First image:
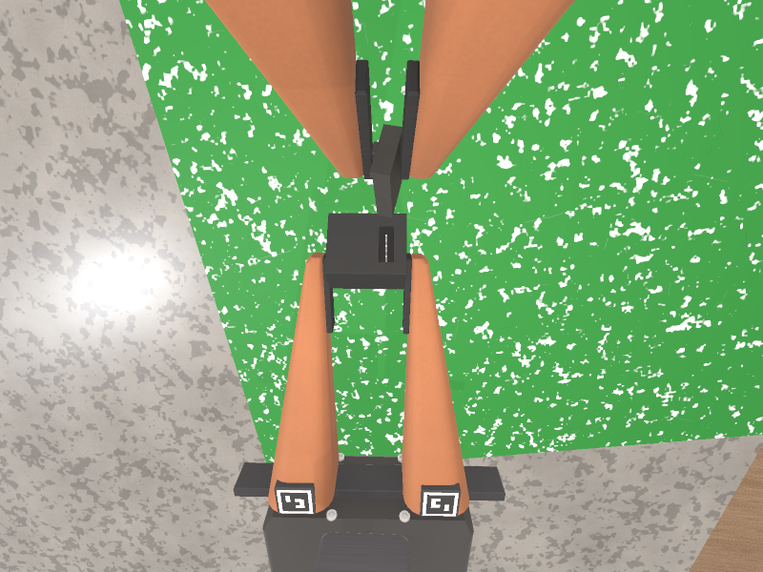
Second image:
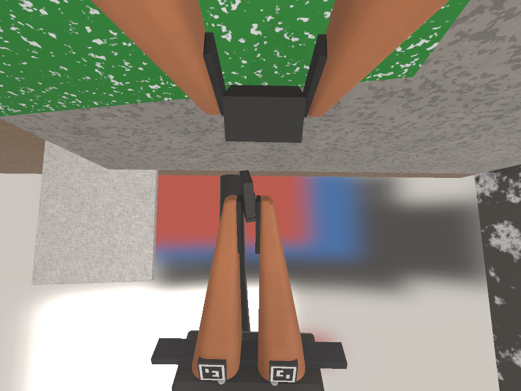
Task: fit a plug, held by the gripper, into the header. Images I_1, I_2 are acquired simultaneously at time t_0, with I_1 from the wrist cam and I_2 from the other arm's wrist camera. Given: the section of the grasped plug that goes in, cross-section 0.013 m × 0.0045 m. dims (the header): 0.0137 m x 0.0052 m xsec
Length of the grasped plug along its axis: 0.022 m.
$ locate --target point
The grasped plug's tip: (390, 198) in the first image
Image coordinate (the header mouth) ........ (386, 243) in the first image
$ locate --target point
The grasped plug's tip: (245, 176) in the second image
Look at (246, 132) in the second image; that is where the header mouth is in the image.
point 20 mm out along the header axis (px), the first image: (386, 214)
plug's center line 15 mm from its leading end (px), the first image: (387, 166)
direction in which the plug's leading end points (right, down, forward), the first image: [0.06, 0.33, 0.94]
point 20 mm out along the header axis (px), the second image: (247, 176)
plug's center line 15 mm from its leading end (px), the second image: (248, 203)
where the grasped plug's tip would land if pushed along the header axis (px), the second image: (245, 129)
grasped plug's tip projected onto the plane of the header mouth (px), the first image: (389, 233)

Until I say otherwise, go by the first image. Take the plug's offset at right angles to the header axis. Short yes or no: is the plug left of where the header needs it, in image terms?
No

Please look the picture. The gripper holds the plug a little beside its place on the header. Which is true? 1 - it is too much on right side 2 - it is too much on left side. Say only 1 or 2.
1

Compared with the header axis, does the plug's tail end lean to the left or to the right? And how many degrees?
3 deg left

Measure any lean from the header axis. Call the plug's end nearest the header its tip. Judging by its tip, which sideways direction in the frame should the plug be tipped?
Left

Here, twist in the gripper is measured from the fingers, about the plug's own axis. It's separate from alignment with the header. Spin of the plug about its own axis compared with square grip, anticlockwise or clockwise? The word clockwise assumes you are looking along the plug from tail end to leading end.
clockwise

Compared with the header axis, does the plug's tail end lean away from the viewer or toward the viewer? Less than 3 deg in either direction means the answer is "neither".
neither

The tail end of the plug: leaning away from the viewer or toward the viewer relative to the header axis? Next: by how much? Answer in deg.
0 deg

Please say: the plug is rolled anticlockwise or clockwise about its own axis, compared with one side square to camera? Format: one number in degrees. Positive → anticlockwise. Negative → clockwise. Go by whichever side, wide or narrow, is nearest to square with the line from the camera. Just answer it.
-17

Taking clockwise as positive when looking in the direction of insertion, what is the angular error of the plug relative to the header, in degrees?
13°

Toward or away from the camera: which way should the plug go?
Toward the camera

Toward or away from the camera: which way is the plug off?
Away from the camera

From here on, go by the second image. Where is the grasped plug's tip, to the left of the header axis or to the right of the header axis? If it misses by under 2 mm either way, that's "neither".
neither

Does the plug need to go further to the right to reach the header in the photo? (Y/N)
Y
